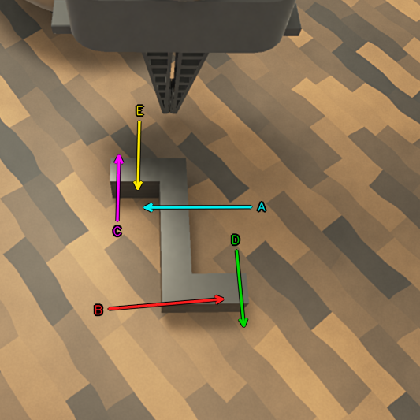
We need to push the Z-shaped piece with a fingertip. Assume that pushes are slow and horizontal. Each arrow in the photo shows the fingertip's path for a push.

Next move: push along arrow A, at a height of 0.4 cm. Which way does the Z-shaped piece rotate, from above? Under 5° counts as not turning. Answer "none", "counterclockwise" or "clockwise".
counterclockwise
